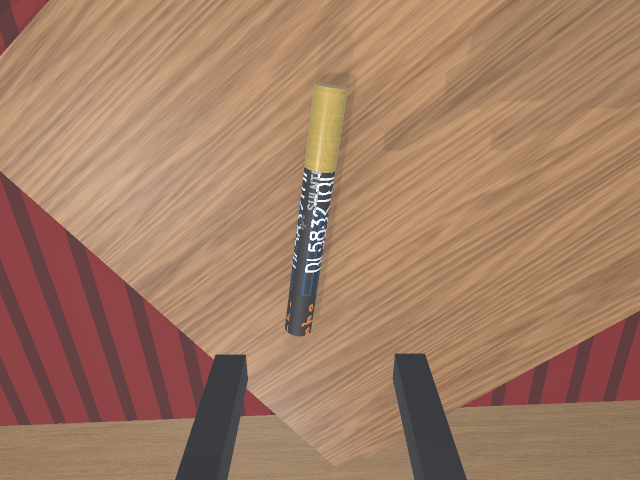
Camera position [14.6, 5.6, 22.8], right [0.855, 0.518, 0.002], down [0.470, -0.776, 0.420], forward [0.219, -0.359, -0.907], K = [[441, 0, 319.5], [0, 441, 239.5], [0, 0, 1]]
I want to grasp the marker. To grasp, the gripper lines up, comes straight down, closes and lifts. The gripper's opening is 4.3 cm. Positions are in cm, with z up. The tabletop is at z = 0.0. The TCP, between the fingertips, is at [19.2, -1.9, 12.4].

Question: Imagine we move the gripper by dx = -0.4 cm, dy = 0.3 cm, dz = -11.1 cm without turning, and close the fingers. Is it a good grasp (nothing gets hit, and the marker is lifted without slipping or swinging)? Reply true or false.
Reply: false

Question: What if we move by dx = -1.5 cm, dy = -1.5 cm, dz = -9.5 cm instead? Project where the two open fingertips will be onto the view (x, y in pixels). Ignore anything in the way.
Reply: [234, 242] and [321, 241]

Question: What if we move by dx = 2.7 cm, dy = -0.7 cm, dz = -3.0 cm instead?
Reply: [314, 350] and [428, 349]
